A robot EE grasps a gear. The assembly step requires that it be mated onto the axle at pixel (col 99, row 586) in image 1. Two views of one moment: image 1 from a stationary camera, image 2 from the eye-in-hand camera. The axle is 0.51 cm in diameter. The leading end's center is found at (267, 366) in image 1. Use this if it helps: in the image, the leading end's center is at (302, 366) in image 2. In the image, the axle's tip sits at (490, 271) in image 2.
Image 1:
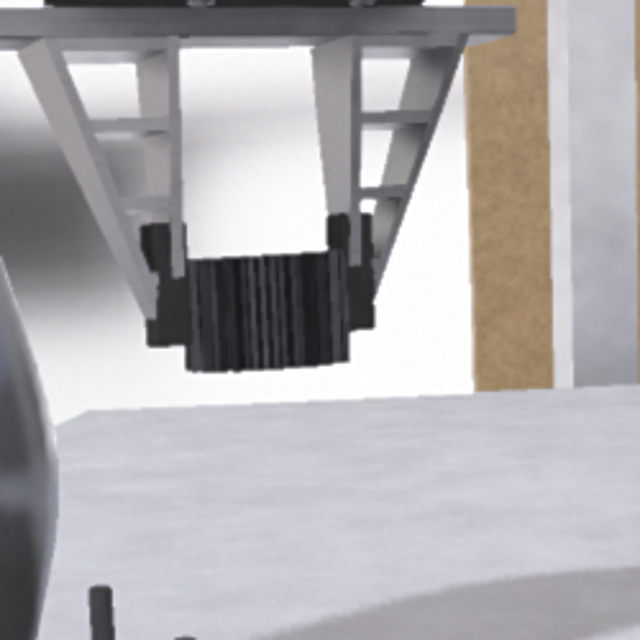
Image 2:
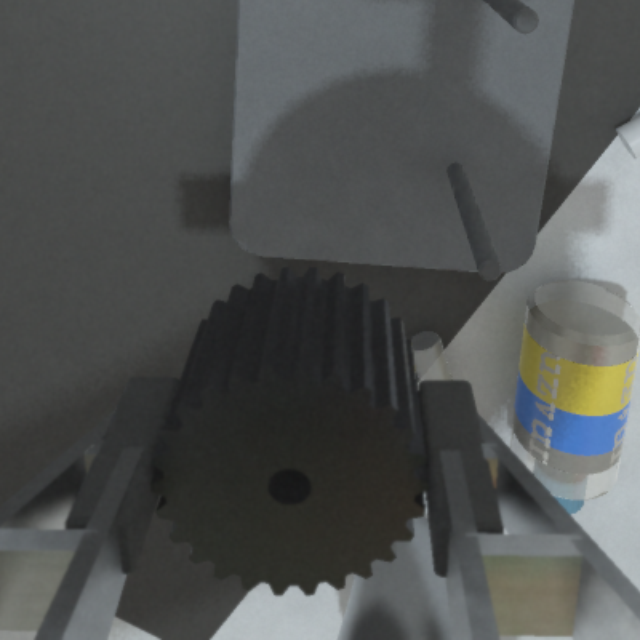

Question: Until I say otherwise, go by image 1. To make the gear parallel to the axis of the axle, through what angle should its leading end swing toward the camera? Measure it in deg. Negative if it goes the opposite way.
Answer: 0
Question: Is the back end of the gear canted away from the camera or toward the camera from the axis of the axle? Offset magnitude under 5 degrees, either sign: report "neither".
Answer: neither
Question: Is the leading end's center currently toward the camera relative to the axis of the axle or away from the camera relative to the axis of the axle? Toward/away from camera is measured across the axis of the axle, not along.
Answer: away
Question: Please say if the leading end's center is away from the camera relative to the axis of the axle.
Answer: yes
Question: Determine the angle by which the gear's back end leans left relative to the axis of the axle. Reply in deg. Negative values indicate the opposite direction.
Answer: 0
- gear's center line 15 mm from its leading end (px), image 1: (264, 292)
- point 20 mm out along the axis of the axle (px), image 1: (93, 491)
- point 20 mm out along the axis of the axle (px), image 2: (510, 327)
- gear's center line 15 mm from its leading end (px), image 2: (294, 439)
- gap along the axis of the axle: 42.8 mm
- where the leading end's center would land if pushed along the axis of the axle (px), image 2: (316, 235)
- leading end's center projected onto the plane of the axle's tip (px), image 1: (277, 570)
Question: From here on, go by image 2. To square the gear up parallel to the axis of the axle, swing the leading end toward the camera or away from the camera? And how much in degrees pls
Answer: 0 degrees
